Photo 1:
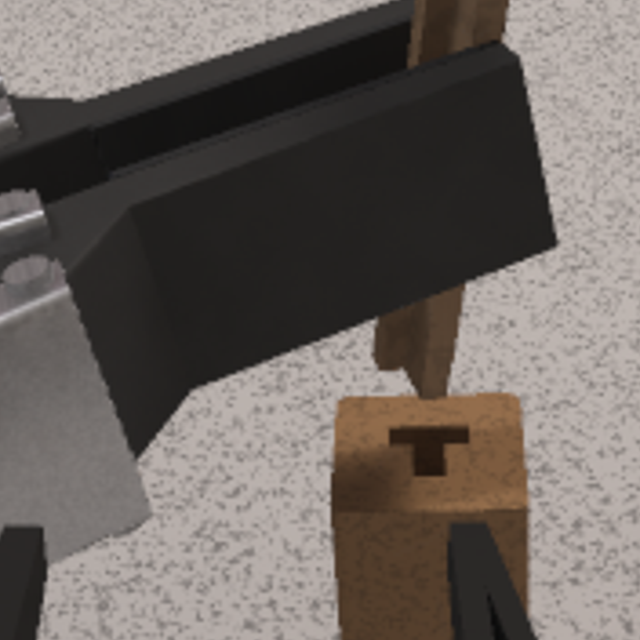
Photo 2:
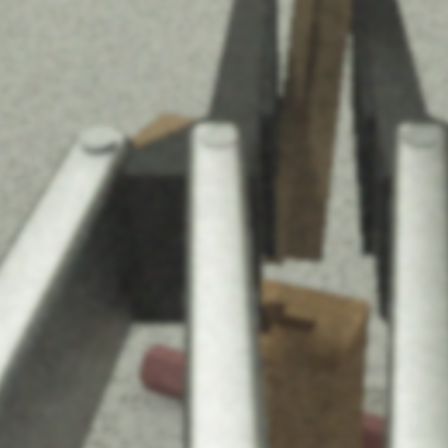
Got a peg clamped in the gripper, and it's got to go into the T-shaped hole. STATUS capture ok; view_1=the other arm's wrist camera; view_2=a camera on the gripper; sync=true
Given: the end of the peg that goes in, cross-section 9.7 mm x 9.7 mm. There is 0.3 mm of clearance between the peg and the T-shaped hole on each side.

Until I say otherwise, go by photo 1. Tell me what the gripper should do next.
Swing the peg's top 8 degrees left, pivoting on its lower end. Twist it 18 degrees clockwise, as seen from its top. Shift the peg 1 mm right and 1 mm to the far side. Then guide it straight in.
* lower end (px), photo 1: [420, 377]
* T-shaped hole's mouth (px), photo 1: [428, 450]
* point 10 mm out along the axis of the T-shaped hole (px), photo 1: [426, 385]
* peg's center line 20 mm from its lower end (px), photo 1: [440, 239]
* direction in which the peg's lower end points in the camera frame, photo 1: [-0.09, 0.82, 0.56]
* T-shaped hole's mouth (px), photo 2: [285, 320]
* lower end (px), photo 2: [293, 258]
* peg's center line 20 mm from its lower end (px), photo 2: [306, 140]
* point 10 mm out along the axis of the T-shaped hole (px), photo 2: [288, 265]
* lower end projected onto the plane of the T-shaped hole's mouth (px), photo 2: [289, 323]
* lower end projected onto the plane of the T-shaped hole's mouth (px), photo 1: [423, 455]
